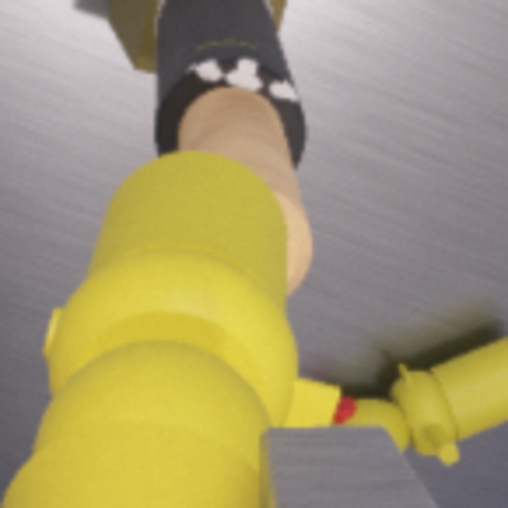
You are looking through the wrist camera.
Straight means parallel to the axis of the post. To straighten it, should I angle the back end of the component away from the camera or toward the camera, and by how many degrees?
Toward the camera, 4 degrees
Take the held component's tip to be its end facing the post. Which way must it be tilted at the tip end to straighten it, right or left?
left
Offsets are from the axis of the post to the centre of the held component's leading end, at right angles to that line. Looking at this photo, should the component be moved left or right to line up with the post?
It should be moved right.
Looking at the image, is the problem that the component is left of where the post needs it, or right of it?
It's left of it.
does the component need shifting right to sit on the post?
yes
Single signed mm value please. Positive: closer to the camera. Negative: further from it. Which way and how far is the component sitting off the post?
7
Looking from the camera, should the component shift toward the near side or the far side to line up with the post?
Far side
